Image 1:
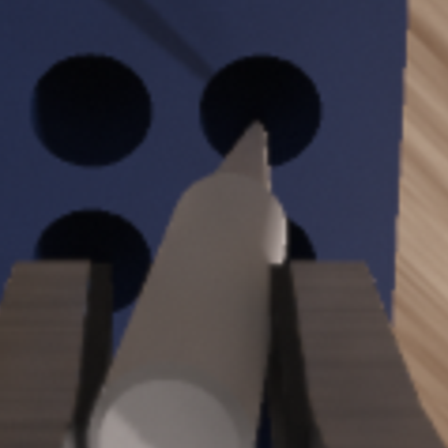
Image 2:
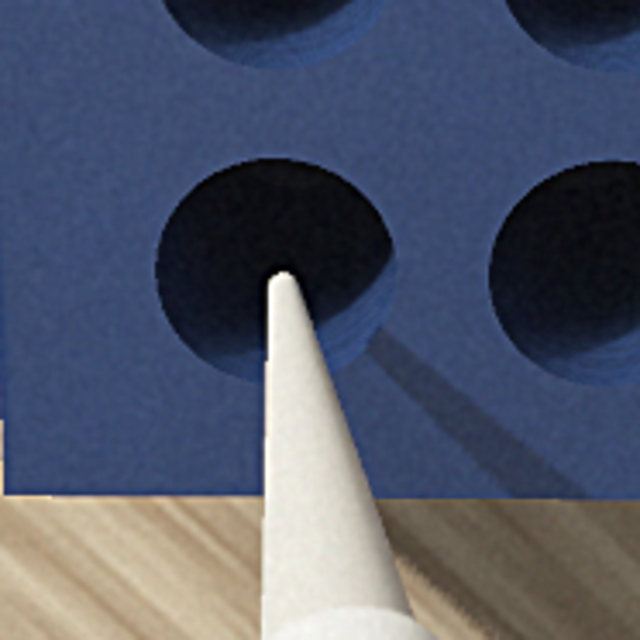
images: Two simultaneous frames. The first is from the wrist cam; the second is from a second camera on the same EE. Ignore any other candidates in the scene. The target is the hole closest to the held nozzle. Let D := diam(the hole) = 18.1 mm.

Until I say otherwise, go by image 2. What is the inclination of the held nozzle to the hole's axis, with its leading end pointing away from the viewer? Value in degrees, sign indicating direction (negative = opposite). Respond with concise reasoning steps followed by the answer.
Leading end at (283, 285)
30 mm back along its center line: (321, 528)
If it were straight, that would be at (264, 455)
The difference has a component of 71.0 px away from the viewer
At about 14.29 px/mm, that's 71.0 / 14.29 = 5.0 mm
Its rear end leans asin(5.0 / 30) = 10° that way, so its leading end points toward the viewer
Answer: -10

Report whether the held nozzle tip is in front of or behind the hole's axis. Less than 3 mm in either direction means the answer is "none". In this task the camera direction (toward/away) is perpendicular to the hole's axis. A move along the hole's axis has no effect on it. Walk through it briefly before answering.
Image 2: leading end at (283, 285), hole at (276, 272)
Image 1: leading end at (256, 129), hole at (260, 112)
Let g be the gap along the axis, d the offset away from image 2's camera, and s the offset to the right in image 2
s ≈ 0.6 mm
In image 2 it looks 0.9 mm out along the axis: 0.36 g + 0.93 d = 0.9
In image 1 it looks 2.4 mm out along the axis: 0.41 g - 0.88 d - 0.23 s = 2.4
Solving: g = 4.5 mm, d = -0.8 mm
Answer: none

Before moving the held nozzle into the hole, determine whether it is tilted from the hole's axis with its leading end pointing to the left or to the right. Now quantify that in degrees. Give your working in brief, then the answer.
Leading end at (283, 285)
30 mm back along its center line: (321, 528)
If it were straight, that would be at (264, 455)
The difference has a component of 65.7 px to the right
At about 15.69 px/mm, that's 65.7 / 15.69 = 4.2 mm
Its rear end leans asin(4.2 / 30) = 8° that way, so its leading end points to the left
Answer: left, 8°
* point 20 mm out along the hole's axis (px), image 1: (268, 173)
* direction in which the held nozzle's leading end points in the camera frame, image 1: [0.12, -0.08, 0.99]
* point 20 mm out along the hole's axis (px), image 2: (264, 376)
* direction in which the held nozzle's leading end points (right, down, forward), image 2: [-0.12, -0.49, 0.86]
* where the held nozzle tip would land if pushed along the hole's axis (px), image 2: (285, 263)
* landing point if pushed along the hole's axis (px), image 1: (255, 116)

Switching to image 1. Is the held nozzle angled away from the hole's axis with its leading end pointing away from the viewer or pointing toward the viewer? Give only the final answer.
away

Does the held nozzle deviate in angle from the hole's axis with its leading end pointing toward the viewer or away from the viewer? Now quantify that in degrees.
away, 11°

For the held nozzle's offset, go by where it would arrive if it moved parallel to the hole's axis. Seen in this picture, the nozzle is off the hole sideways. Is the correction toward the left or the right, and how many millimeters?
Toward the right, 0.8 mm
